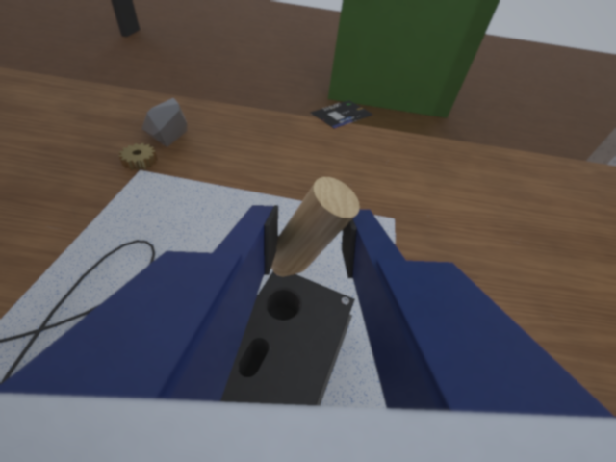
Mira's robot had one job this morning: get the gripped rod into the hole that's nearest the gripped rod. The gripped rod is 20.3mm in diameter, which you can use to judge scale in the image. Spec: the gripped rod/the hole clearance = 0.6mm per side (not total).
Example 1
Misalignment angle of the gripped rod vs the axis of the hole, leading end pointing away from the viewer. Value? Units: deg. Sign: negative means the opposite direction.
+3

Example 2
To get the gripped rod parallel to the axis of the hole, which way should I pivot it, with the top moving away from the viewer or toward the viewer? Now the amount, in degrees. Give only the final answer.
away, 3°

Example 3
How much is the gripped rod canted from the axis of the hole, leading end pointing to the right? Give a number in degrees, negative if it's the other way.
-21

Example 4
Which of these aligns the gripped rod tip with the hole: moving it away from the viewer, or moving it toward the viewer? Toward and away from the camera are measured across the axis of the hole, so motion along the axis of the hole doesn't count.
away

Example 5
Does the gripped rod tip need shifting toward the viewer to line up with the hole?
no
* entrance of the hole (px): (283,303)
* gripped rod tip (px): (281,267)
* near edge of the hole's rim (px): (282,319)
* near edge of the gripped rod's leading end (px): (280,276)
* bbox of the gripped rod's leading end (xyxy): [271, 258, 290, 276]
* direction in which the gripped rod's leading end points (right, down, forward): [-0.45, 0.58, 0.68]
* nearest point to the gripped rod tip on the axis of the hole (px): (287,258)
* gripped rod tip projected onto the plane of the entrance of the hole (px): (278,311)
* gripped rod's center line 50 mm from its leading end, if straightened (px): (285,192)
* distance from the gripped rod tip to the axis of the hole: 6 mm
